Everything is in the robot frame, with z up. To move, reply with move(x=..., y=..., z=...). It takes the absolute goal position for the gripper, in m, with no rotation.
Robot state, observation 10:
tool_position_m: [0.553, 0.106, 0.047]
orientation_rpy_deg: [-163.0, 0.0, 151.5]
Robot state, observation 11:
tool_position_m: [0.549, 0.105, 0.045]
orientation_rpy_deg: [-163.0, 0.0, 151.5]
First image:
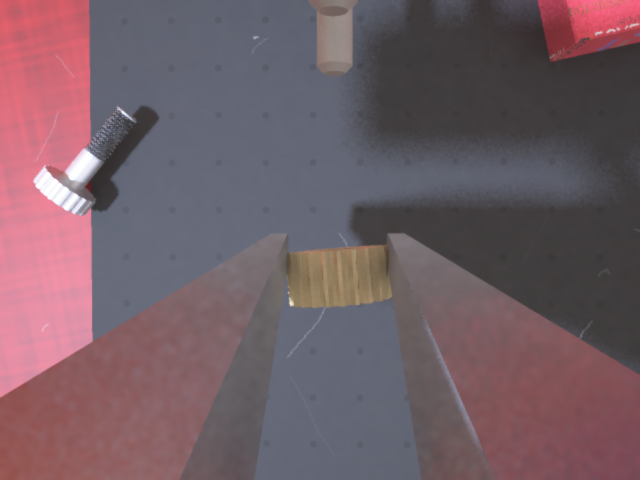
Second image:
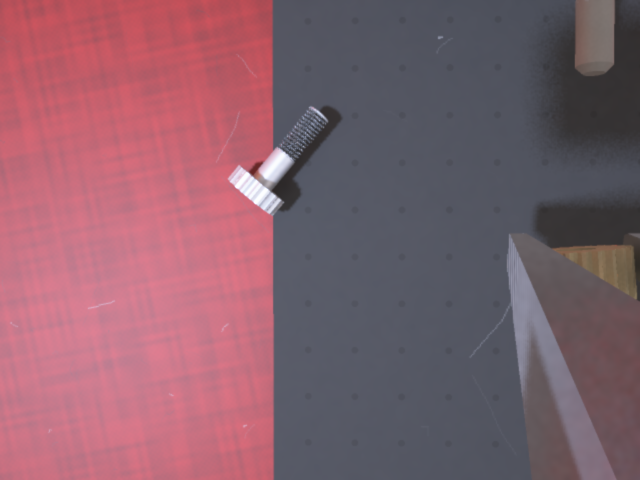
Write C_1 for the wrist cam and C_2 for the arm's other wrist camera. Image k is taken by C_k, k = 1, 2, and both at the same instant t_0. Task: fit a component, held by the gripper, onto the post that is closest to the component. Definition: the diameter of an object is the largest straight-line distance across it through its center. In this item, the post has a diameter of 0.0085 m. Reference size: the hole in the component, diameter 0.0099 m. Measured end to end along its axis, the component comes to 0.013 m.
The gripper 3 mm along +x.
move(x=0.552, y=0.105, z=0.045)
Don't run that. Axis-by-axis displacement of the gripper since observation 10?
[-0.004, -0.001, -0.002]
